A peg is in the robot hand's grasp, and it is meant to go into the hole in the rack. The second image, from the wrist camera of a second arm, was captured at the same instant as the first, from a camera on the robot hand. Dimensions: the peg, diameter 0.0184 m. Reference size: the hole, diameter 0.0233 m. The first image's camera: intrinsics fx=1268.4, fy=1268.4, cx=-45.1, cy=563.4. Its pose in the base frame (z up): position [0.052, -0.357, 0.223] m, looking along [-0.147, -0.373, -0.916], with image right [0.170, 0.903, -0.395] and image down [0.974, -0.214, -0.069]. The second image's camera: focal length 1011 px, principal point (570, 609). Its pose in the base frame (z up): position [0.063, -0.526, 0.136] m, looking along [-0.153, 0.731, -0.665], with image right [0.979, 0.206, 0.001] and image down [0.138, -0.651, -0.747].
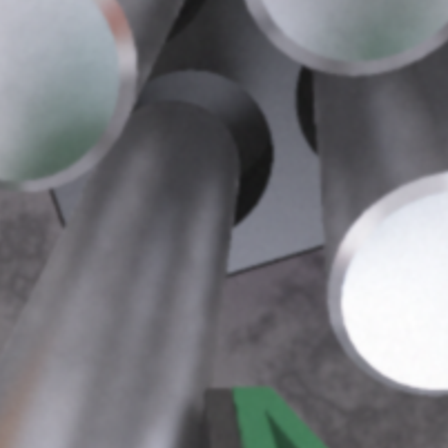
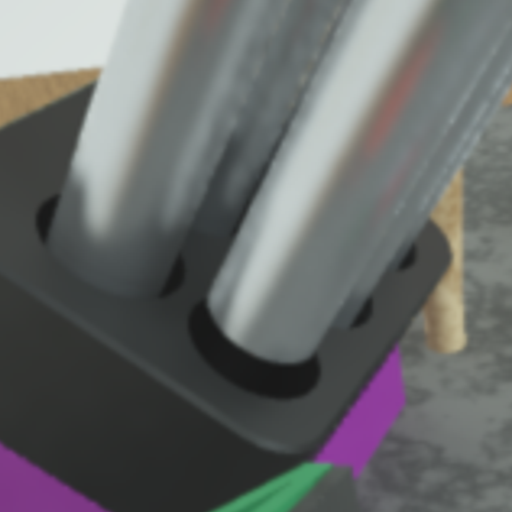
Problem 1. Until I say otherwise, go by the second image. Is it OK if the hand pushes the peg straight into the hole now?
Yes. It's lined up and straight, so slide it straight in.
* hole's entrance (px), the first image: (186, 160)
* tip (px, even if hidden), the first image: (169, 169)
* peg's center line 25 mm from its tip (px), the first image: (153, 224)
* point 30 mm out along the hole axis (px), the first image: (168, 224)
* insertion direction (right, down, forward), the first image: [0.22, -0.51, 0.83]
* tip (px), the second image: (261, 325)
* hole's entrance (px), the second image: (256, 346)
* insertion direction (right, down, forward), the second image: [-0.57, 0.52, 0.63]
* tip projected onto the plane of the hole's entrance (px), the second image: (248, 348)
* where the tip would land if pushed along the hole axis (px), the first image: (172, 159)
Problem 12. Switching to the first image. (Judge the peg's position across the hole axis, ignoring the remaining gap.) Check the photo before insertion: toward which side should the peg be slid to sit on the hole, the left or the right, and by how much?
The right, 2 mm
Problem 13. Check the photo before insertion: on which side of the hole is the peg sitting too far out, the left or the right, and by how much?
The left, 2 mm
